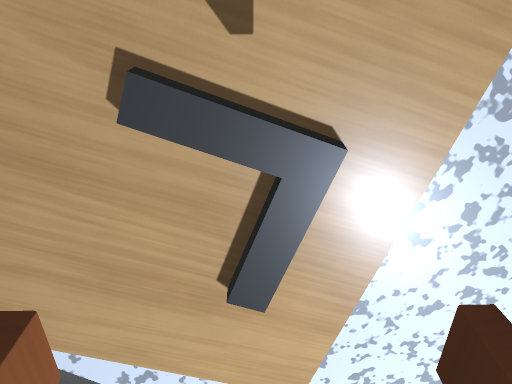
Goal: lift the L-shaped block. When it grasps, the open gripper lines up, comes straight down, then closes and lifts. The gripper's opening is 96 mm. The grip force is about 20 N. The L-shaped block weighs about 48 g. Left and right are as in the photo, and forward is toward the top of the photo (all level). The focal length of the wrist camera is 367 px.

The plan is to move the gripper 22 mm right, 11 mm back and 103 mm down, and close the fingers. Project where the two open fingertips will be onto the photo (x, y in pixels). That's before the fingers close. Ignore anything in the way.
(198, 189) and (387, 188)

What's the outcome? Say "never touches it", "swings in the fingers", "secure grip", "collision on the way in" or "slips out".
secure grip

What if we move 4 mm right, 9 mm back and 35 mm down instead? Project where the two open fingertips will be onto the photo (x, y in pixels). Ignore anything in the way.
(119, 277) and (403, 274)

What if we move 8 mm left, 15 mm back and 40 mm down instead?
(92, 282) and (361, 279)

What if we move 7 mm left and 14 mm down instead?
(50, 303) and (397, 298)
